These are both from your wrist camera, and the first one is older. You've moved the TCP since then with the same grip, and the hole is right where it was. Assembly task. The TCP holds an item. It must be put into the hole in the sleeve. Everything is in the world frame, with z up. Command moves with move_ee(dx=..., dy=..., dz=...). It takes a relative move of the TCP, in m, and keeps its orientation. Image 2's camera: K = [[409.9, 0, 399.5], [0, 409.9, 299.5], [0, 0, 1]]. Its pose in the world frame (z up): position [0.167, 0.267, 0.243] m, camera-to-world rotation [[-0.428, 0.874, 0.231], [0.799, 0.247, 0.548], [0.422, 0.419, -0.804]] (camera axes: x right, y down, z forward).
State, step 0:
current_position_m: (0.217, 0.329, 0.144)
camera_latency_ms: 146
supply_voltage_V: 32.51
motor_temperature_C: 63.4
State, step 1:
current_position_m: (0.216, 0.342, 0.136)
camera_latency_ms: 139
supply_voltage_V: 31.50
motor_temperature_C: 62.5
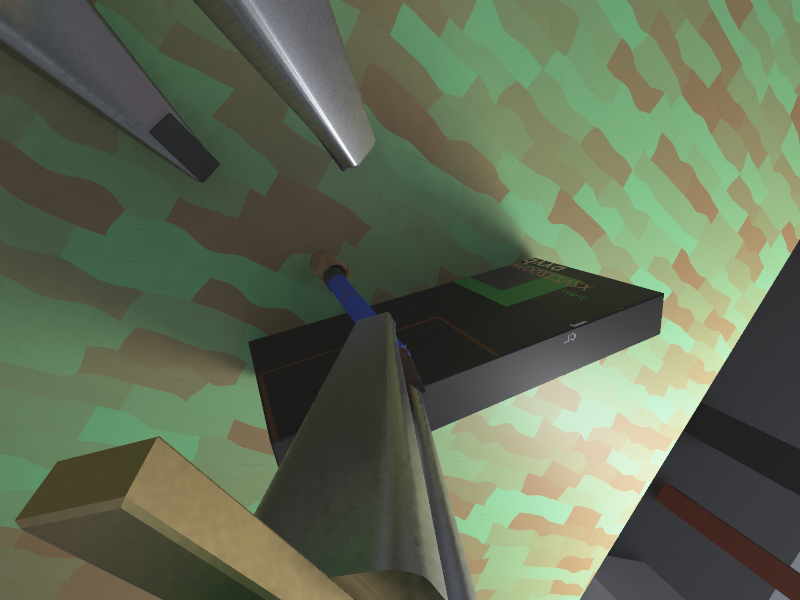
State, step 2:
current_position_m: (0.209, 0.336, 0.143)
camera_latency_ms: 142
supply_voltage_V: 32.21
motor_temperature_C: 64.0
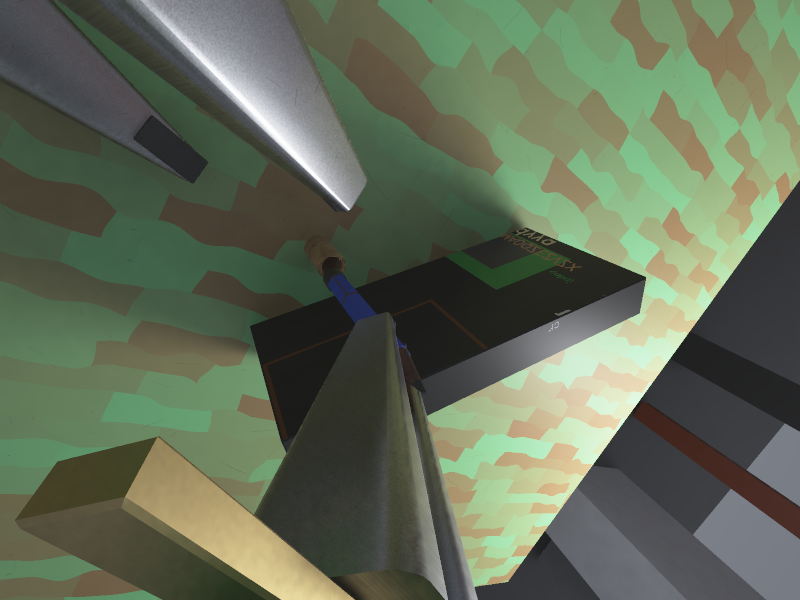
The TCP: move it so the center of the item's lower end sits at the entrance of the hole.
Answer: move_ee(dx=-0.001, dy=0.004, dz=-0.014)
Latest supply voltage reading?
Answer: 32.21 V
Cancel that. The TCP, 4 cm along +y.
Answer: move_ee(dx=0.000, dy=0.040, dz=0.000)
